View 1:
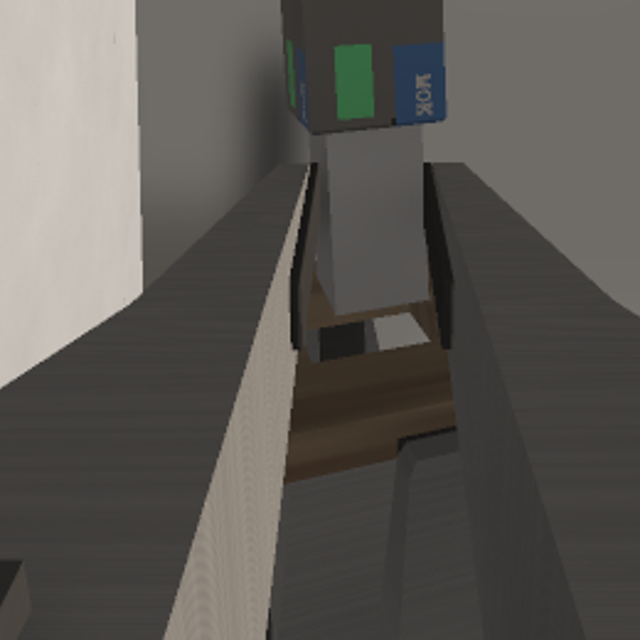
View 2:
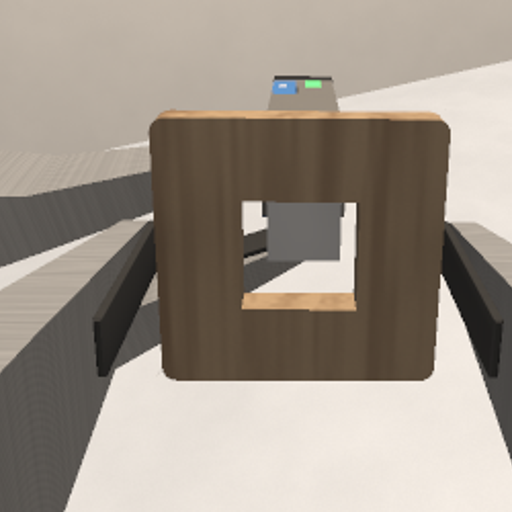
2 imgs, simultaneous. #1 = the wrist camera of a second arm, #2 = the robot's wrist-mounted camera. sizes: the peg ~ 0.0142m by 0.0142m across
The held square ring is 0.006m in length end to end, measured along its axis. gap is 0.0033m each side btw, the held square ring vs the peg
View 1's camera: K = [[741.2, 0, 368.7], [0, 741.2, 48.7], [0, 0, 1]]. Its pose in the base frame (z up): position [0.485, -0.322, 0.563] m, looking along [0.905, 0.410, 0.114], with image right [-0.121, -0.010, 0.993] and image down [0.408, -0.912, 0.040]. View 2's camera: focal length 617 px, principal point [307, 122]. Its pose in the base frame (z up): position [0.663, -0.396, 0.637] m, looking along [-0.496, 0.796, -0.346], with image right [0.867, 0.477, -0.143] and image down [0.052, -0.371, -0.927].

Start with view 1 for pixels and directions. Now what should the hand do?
It's lined up and straight, so guide it straight on.
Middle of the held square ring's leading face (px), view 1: [365, 317]
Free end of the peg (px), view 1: [370, 288]
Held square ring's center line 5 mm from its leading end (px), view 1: [366, 347]
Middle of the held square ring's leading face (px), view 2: [299, 242]
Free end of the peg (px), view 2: [303, 227]
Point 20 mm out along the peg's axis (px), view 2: [304, 279]
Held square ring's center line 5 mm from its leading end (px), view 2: [299, 255]
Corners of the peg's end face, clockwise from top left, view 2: [266, 192], [341, 192], [340, 261], [267, 260]
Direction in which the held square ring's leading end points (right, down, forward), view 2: [-0.01, -0.25, 0.97]
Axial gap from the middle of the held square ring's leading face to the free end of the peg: 4.2 mm
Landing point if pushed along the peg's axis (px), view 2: [299, 233]
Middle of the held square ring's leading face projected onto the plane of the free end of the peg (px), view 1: [364, 291]
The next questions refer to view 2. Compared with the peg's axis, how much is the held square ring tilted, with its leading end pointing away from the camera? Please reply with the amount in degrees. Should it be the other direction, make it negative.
0
